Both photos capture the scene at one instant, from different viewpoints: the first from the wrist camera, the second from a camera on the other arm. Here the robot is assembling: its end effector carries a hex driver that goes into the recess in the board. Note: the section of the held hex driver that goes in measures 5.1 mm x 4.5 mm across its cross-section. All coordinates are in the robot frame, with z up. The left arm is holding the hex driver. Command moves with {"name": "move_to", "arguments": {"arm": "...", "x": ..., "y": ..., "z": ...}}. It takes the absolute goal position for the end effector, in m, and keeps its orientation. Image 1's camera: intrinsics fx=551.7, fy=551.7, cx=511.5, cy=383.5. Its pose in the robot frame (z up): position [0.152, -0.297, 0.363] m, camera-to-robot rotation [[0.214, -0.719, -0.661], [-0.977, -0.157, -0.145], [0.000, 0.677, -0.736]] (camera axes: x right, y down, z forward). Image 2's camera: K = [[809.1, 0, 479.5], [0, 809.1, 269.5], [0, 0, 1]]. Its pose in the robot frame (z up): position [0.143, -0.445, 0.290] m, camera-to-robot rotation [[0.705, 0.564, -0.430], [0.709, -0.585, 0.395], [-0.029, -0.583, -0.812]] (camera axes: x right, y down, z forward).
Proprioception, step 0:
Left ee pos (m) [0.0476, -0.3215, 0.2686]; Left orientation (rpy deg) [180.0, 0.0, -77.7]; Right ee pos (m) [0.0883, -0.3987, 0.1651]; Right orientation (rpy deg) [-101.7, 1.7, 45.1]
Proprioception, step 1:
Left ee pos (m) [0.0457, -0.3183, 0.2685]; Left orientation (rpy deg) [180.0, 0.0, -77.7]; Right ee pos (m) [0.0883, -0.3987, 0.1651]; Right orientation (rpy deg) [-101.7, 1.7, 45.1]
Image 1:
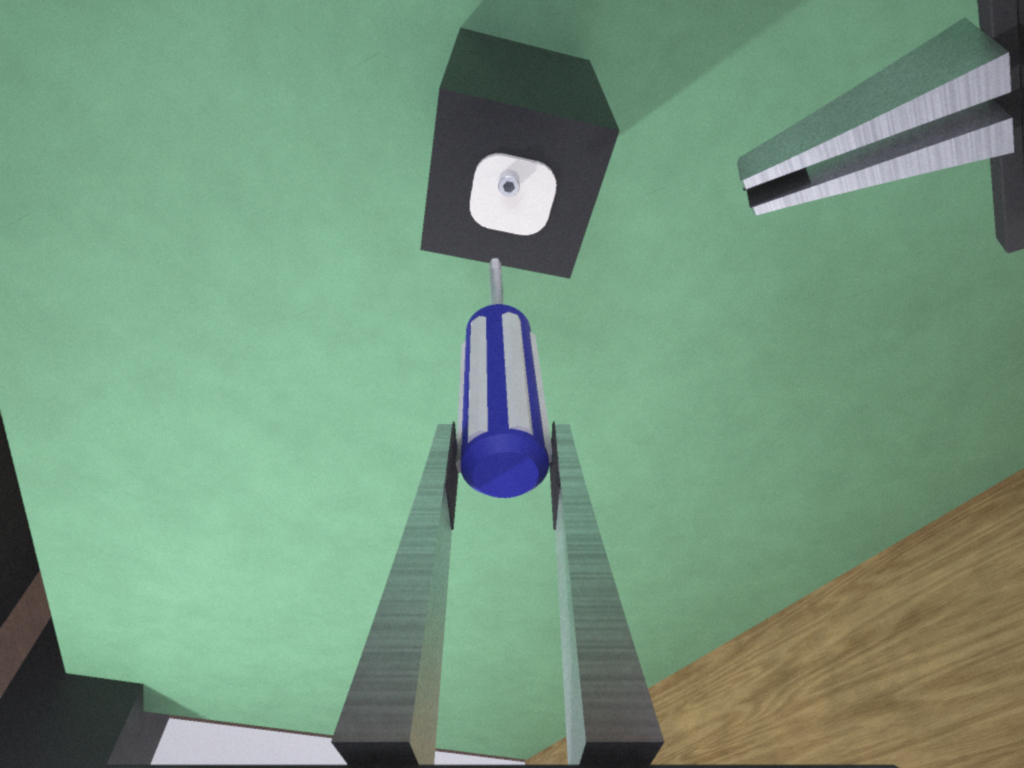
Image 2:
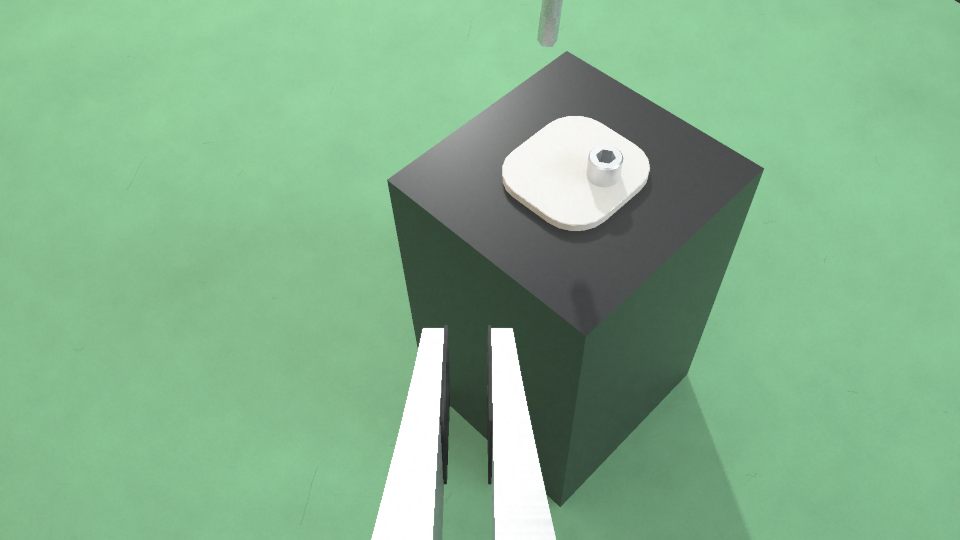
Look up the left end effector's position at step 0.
[0.0476, -0.3215, 0.2686]
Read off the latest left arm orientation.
[180.0, 0.0, -77.7]
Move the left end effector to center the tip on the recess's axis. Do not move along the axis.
{"name": "move_to", "arguments": {"arm": "left", "x": 0.0692, "y": -0.3192, "z": 0.2685}}
